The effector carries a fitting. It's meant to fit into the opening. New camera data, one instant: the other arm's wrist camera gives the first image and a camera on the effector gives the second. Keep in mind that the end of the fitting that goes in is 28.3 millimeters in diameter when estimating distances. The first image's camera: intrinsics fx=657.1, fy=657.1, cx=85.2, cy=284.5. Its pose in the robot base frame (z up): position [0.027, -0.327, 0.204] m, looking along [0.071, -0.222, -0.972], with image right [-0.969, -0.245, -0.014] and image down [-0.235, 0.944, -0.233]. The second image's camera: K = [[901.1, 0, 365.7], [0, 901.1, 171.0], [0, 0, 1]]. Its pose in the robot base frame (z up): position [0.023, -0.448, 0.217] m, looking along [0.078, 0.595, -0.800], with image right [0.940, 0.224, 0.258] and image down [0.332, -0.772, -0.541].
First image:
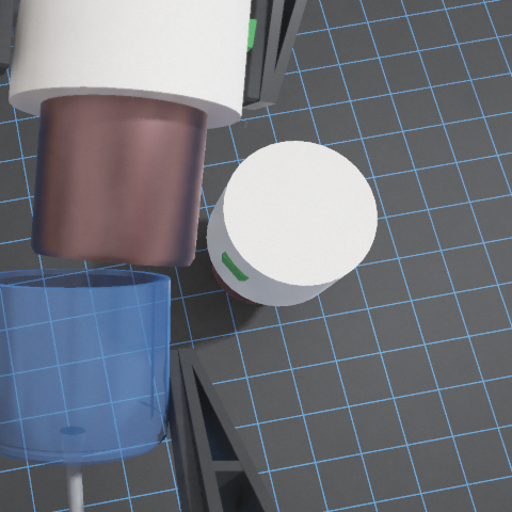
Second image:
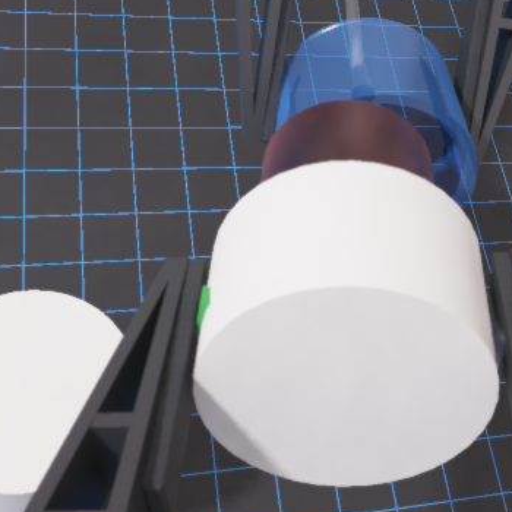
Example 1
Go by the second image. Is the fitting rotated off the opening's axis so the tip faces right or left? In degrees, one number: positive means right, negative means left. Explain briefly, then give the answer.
Tip at (347, 167)
30 mm back along its center line: (346, 293)
If it were straight, that would be at (364, 292)
The difference has a component of 17.4 px left
At about 7.06 px/mm, that's 17.4 / 7.06 = 2.5 mm
Its tail end leans asin(2.5 / 30) = 5° that way, so its tip points right
So: 5
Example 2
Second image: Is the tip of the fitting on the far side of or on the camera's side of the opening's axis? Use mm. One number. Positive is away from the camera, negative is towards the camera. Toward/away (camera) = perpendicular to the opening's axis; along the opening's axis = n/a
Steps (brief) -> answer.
The second image: tip at (347, 167), opening at (378, 180)
The first image: tip at (111, 258), opening at (72, 277)
Let g be the gap along the axis, d the offset away from the second image's camera, and s the offset to the right in the second image
s ≈ -4.9 mm
In the second image it looks -3.0 mm out along the axis: 0.61 g + 0.79 d + 0.02 s = -3.0
In the first image it looks 3.2 mm out along the axis: 0.99 g + 0.1 d - 0.03 s = 3.2
Solving: g = 3.7 mm, d = -6.6 mm
So: -6.6
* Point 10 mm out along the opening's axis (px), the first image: (72, 221)
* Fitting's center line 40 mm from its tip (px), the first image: (131, 20)
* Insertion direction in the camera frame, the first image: [0.00, 0.99, 0.12]
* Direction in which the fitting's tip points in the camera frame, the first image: [-0.08, 0.99, 0.09]
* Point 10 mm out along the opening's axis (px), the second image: (384, 216)
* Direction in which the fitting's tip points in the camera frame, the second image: [-0.01, -0.60, 0.80]
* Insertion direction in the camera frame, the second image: [-0.10, -0.59, 0.80]
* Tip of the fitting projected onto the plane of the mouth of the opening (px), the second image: (345, 154)
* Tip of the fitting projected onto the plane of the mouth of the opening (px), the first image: (111, 280)
